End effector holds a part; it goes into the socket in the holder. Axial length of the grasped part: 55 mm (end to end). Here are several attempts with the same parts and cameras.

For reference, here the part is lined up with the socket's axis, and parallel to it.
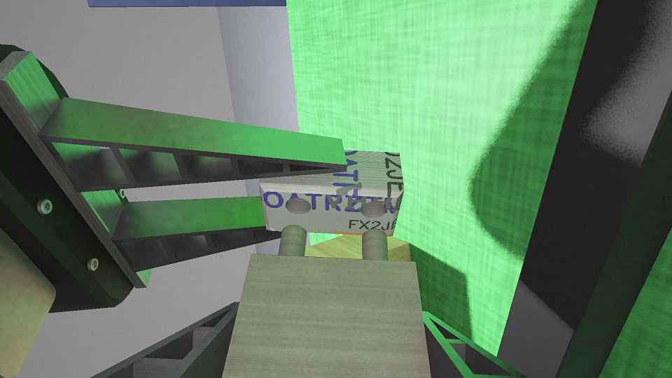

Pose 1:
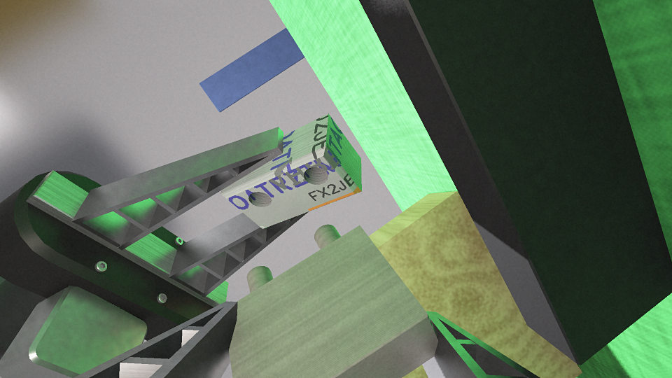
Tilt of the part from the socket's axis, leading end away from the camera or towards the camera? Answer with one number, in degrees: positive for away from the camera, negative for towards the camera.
21

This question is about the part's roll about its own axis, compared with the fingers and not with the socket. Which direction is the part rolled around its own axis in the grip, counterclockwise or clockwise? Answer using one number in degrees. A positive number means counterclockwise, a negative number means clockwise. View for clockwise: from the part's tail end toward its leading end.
27

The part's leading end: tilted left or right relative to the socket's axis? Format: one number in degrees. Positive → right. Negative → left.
-19
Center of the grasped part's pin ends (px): (292, 253)
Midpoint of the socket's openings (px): (287, 188)
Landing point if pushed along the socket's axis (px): (299, 200)

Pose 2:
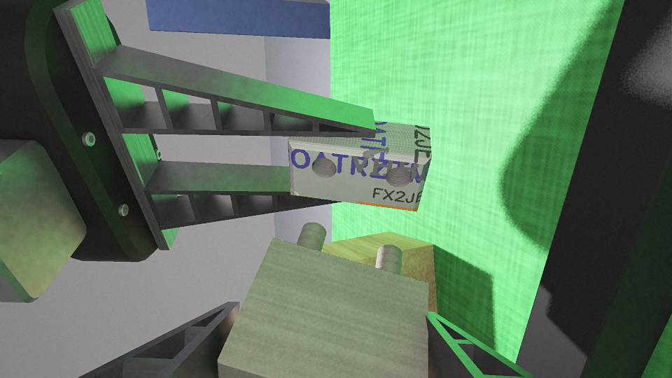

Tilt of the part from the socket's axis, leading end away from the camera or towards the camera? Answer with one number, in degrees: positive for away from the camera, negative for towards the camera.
1

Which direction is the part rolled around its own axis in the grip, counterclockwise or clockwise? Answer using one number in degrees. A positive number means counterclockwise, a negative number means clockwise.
-9

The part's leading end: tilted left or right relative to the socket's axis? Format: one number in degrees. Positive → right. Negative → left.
3
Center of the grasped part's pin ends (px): (352, 240)
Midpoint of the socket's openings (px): (361, 172)
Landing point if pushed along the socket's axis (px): (358, 201)

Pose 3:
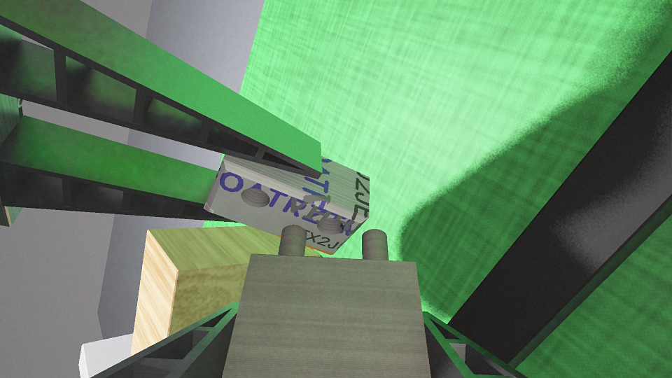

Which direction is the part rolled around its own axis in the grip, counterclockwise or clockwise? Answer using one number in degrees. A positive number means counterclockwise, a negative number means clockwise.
0

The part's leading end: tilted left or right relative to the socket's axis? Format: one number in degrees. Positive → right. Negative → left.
-2
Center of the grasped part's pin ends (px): (334, 233)
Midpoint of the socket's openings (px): (294, 212)
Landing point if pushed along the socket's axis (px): (335, 228)

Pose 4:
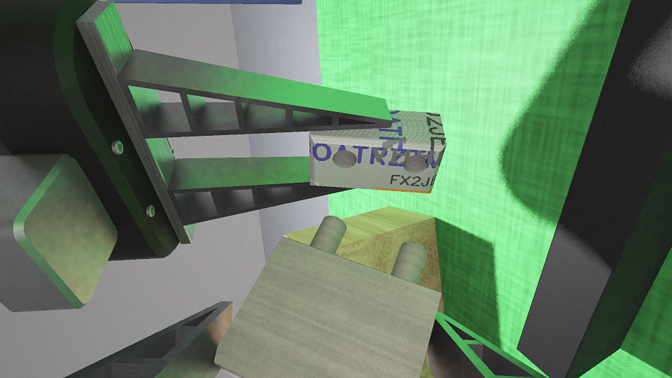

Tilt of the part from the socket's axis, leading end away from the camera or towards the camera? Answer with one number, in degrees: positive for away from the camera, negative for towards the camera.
-5

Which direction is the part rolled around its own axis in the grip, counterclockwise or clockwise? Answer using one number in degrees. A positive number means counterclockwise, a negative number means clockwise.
6

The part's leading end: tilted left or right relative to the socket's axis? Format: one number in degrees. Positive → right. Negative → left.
20
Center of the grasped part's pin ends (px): (373, 234)
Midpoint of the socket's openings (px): (380, 161)
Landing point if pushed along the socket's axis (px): (373, 166)

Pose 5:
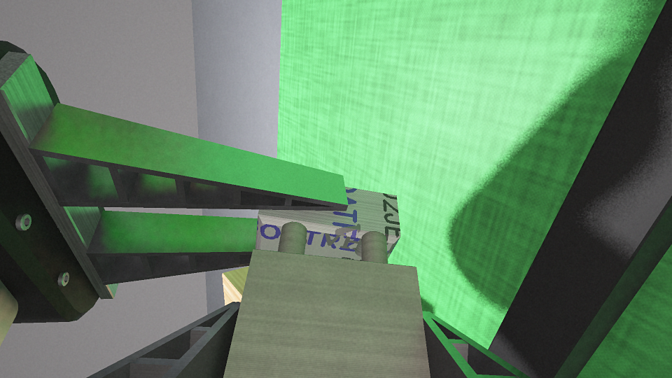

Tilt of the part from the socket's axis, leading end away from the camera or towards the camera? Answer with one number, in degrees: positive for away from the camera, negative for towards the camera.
0

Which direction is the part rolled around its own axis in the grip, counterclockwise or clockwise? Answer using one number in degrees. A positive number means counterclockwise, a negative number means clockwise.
-6

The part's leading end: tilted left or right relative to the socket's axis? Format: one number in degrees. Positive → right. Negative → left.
0
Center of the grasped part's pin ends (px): (334, 232)
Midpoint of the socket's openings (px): (331, 245)
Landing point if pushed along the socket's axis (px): (334, 228)

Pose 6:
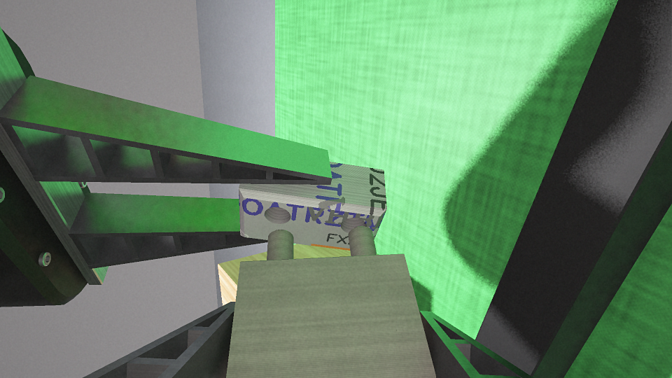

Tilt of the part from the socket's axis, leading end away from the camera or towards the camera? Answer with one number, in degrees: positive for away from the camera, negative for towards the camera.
2

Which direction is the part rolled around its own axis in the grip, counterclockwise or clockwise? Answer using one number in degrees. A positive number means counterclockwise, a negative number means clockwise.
0

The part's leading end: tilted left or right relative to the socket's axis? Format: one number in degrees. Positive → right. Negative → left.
-7
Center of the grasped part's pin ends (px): (320, 234)
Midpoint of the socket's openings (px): (316, 220)
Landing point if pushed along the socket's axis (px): (322, 220)
